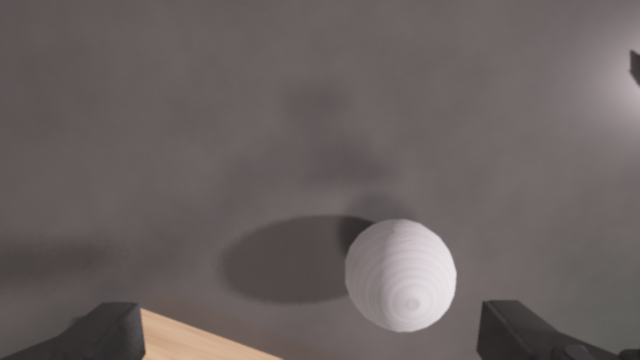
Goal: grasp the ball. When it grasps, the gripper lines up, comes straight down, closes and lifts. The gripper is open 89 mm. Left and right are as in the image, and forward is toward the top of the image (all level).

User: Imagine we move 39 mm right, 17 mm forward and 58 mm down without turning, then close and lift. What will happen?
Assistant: The fingers miss it, and close on air.

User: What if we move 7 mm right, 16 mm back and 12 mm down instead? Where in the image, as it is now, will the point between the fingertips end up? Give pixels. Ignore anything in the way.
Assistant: (337, 347)

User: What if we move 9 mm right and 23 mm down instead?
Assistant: (338, 280)

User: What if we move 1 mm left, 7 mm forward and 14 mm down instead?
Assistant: (309, 275)
